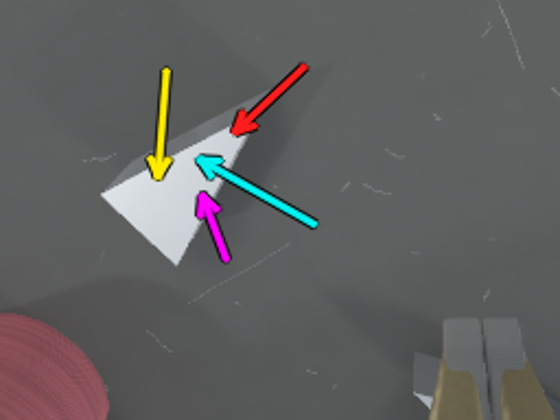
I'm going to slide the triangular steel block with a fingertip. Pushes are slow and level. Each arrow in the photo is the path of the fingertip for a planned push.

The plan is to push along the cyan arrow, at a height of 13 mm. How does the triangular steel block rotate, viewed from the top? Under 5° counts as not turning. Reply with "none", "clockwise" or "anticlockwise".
anticlockwise
